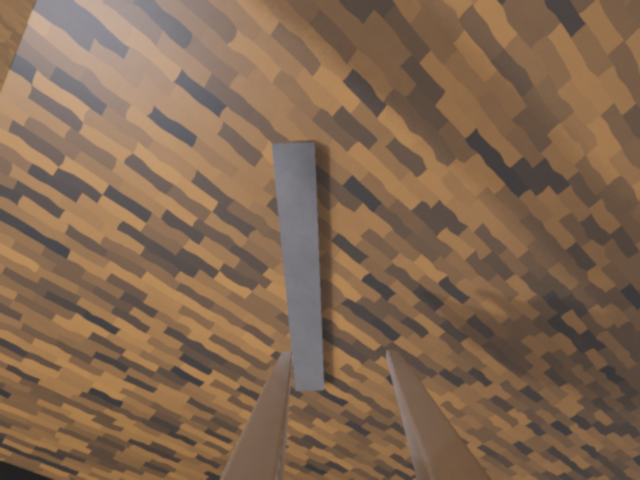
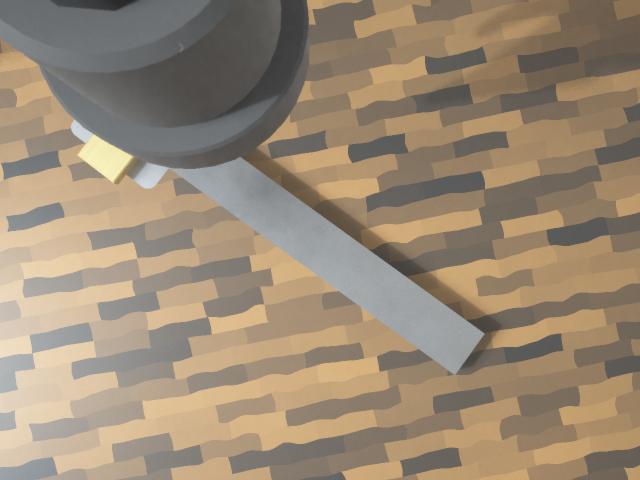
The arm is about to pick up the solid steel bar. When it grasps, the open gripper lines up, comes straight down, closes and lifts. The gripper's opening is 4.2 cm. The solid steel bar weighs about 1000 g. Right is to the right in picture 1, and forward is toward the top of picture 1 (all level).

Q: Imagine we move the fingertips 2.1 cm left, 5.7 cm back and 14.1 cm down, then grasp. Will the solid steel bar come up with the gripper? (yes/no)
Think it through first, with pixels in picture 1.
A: Open fingertips: (283, 287) and (327, 286)
Their height above the table: 0.5 cm
Way in: clear.
The fingers overlap it by 1.2 cm from their tips.
Width at the pads: 3.1 cm
Once gripped, the pads press on it head-on.
Weight: about 1000 g
Center of mass: (303, 286), 0.3 cm horizontally from the middle of where it's gripped
The pads can hold that.
Answer: yes

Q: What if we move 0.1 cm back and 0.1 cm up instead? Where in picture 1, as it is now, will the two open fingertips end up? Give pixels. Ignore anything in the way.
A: (292, 359) and (386, 357)

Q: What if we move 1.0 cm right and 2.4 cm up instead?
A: (315, 404) and (426, 402)

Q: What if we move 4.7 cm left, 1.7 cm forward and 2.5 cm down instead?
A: (199, 293) and (284, 292)

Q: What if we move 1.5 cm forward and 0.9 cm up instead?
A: (289, 344) and (394, 342)

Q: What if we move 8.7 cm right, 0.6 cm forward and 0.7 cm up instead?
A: (497, 355) and (596, 353)

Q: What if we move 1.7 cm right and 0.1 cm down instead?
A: (331, 352) and (423, 350)

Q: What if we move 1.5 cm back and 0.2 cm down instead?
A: (294, 375) and (382, 374)

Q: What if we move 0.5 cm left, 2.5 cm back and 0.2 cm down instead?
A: (283, 389) and (369, 388)
